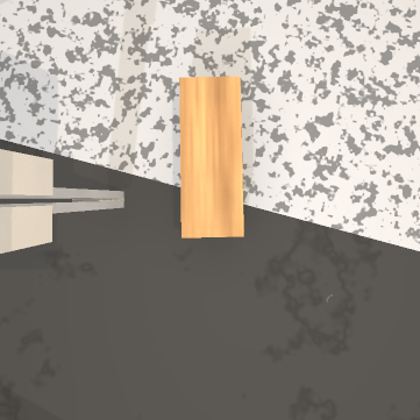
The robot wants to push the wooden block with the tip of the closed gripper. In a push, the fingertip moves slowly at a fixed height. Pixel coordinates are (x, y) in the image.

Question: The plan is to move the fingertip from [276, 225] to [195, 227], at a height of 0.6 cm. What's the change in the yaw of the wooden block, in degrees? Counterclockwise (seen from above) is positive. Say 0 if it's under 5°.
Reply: -33

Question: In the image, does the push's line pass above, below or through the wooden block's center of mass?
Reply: Below it

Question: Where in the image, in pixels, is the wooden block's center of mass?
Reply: [213, 158]

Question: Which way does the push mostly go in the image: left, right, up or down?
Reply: left
